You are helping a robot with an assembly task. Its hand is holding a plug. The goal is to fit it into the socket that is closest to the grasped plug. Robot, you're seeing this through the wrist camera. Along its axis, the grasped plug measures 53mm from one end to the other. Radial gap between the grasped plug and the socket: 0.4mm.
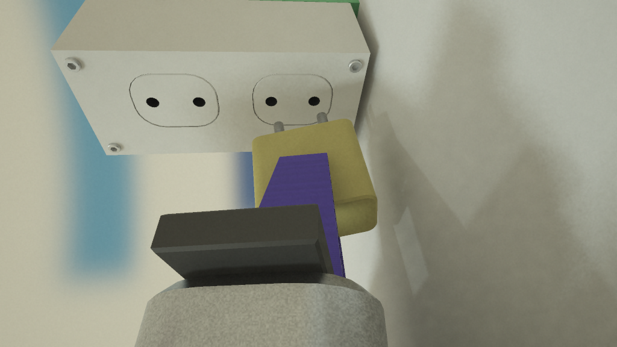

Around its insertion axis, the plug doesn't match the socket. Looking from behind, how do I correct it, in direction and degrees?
Clockwise by 13°
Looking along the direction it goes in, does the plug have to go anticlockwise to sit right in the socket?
No
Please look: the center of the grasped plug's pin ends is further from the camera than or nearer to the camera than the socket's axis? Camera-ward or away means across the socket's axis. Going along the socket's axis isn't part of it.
further
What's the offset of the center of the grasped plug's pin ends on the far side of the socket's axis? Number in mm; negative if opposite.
3.5
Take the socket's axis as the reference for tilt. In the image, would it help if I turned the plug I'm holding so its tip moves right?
Yes
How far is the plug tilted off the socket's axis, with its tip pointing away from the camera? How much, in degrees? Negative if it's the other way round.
-1
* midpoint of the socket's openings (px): (292, 101)
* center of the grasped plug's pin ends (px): (299, 119)
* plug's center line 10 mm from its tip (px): (302, 135)
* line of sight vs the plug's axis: 42°
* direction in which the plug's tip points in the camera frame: [-0.14, -0.77, 0.62]
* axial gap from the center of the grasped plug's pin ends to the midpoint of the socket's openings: 8.7 mm
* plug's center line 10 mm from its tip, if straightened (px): (301, 135)
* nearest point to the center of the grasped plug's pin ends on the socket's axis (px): (294, 114)
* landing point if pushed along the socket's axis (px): (298, 107)
